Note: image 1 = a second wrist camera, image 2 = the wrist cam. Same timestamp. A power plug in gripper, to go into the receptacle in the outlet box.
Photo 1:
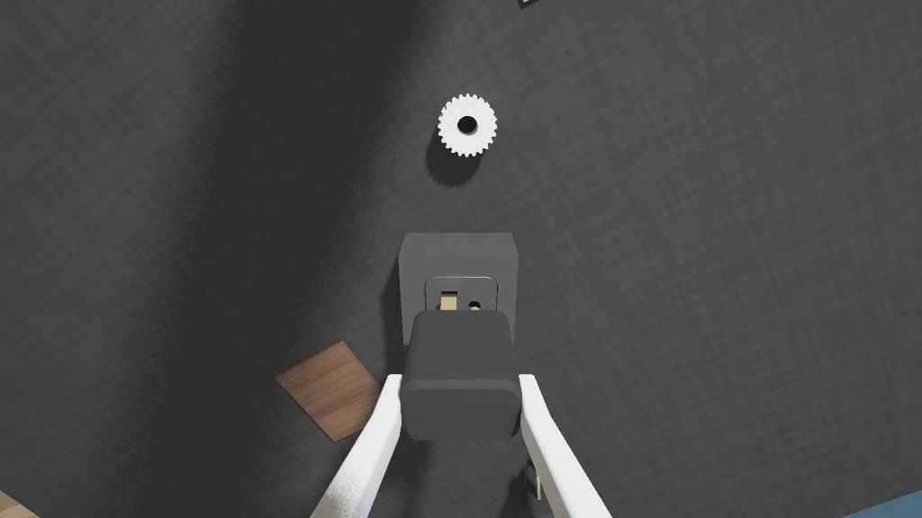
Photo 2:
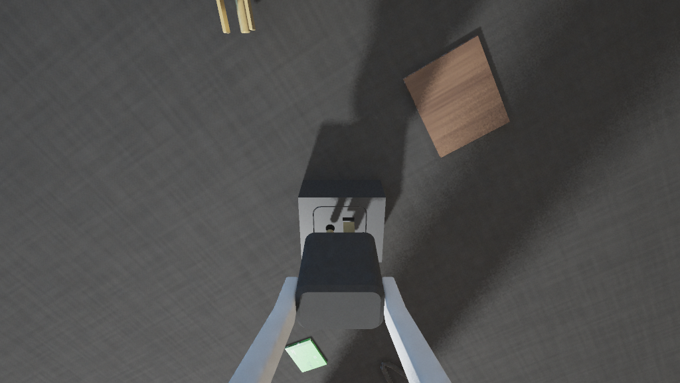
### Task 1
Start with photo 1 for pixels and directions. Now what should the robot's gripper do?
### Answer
It's lined up and straight, so push it straight in.
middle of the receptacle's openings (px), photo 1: (461, 306)
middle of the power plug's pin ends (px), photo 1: (461, 311)
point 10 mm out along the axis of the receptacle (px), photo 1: (461, 318)
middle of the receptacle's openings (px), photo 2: (339, 228)
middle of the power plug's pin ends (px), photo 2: (339, 232)
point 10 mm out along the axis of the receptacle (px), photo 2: (339, 237)
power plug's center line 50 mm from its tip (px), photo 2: (339, 289)
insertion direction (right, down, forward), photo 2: [0.00, -0.40, 0.92]
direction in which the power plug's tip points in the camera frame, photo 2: [0.00, -0.40, 0.92]
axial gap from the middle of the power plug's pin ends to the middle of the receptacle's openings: 4.4 mm
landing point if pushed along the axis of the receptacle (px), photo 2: (339, 228)
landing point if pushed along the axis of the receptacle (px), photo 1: (461, 306)
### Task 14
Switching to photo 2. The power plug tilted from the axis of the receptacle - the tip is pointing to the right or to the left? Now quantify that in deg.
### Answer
0.0°
